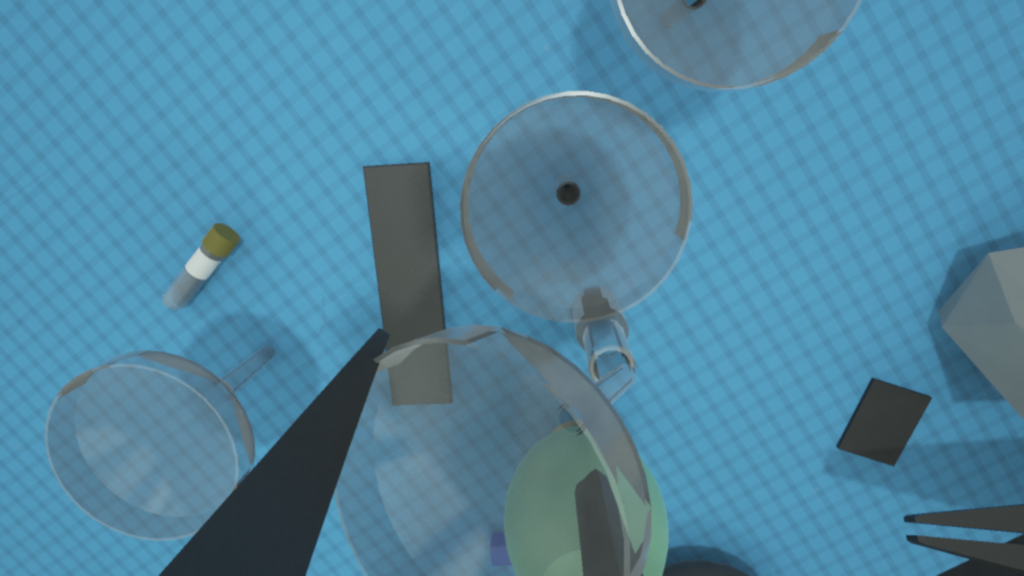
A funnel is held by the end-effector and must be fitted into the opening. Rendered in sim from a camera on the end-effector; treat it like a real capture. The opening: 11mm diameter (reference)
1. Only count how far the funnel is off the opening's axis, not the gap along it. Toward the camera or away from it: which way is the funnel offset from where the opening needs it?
Toward
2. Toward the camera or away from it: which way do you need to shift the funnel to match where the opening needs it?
Away
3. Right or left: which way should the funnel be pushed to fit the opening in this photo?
It should be pushed to the left.
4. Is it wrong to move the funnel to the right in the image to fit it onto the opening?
Yes
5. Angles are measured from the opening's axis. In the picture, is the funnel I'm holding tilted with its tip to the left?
No
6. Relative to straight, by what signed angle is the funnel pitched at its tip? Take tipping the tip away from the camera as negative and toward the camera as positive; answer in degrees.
-14°
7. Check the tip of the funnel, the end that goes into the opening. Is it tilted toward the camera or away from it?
Away from it
